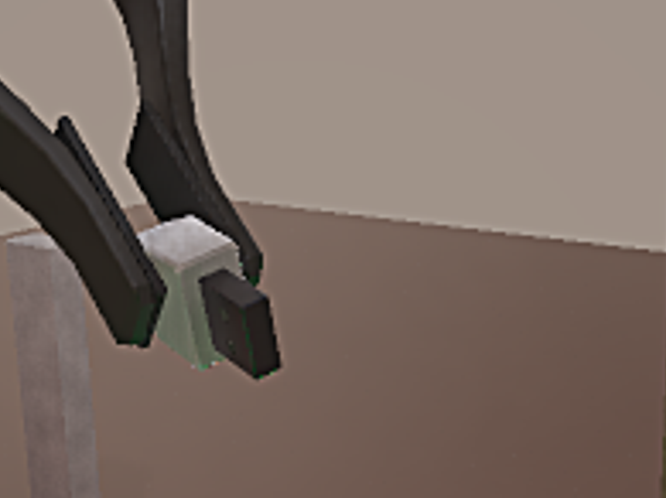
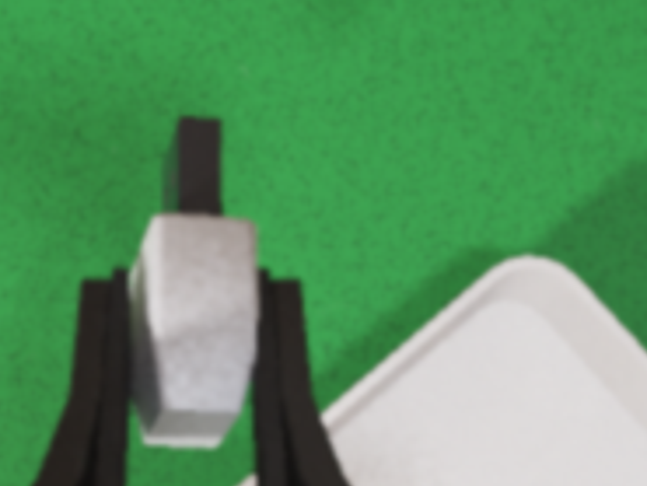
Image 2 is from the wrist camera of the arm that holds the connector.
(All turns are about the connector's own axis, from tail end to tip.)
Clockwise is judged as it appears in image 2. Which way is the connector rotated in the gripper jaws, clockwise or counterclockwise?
clockwise

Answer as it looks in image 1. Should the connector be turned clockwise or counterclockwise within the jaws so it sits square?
clockwise

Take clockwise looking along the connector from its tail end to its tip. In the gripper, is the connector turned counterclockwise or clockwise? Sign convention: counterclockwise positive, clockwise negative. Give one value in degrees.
-10.0

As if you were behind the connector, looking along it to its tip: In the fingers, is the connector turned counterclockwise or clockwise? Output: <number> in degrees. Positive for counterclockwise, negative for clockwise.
-10.0
